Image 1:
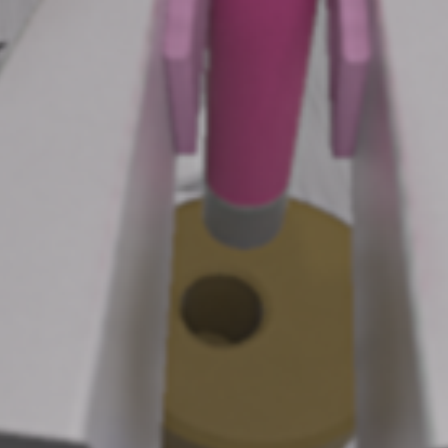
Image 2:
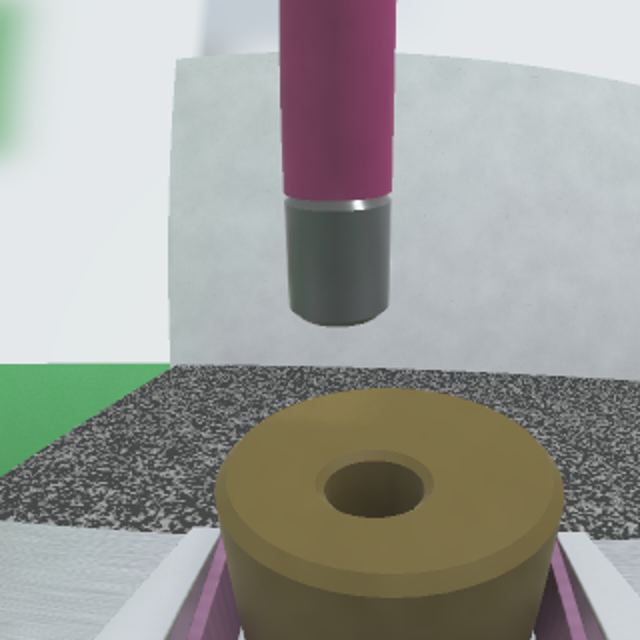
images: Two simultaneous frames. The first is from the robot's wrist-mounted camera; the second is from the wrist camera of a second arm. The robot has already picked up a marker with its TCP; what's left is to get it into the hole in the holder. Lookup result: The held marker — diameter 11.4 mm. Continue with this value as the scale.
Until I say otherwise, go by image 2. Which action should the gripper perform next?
Swing the marker's rear end 5 degrees farther from the camera, pivoting on its leading end. Shift the marker 3.9 mm right and 1.7 mm closer to the camera. Then slide it straight in.
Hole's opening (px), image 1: (222, 306)
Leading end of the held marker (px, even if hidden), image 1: (242, 217)
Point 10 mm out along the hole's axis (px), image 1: (229, 280)
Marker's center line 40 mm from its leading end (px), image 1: (258, 50)
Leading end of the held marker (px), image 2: (339, 309)
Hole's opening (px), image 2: (374, 481)
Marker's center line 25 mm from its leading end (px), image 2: (337, 86)
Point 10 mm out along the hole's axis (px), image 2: (374, 412)
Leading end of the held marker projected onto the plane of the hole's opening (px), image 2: (344, 474)
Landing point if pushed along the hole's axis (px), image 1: (225, 283)
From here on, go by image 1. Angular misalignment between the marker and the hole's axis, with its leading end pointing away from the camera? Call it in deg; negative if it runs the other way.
3
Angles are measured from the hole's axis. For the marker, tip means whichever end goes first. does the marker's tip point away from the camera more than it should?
yes
